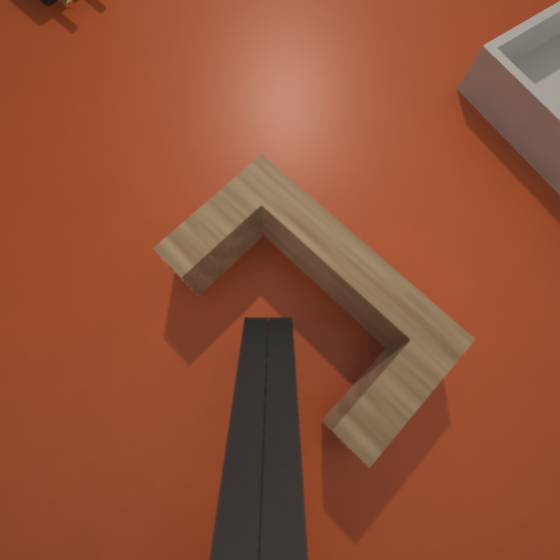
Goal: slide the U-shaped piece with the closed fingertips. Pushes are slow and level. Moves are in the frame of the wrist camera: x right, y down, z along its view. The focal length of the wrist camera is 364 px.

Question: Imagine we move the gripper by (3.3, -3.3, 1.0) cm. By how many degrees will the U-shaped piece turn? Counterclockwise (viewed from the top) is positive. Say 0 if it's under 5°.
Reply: 0

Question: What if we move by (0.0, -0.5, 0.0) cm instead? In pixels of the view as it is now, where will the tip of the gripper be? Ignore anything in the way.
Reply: (268, 327)

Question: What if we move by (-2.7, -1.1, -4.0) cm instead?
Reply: (165, 322)
